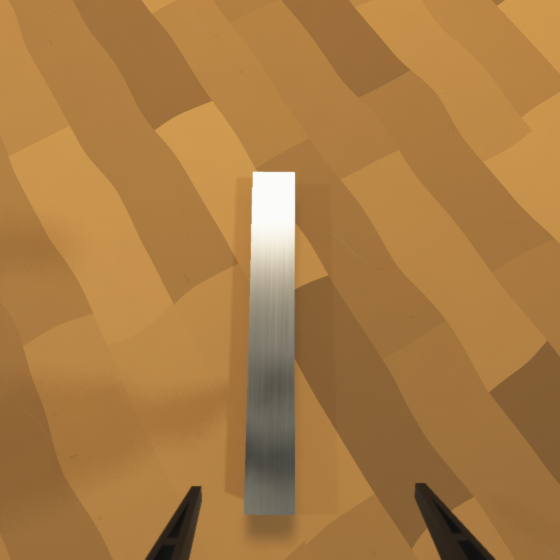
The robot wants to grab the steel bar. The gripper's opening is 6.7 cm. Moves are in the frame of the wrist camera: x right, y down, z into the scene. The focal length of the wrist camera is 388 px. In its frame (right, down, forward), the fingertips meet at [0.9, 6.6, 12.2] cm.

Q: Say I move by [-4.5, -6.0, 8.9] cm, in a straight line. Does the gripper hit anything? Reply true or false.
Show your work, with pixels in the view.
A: Path of the gripper's tip: [308, 491] to [212, 291]
Height above the table: 10.8 cm to 3.6 cm
Nothing is in the way.
Answer: false

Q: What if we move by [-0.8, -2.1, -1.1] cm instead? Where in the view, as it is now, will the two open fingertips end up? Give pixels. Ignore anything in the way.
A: [164, 441] and [398, 438]

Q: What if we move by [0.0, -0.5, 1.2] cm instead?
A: [208, 459] and [402, 457]

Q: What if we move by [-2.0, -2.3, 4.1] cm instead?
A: [174, 383] and [333, 381]

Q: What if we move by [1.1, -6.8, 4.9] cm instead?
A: [249, 277] and [401, 276]

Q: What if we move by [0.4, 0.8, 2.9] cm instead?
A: [226, 471] and [397, 469]

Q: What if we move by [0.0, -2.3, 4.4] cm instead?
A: [222, 382] and [379, 380]

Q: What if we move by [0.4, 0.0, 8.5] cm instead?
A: [242, 405] and [367, 403]
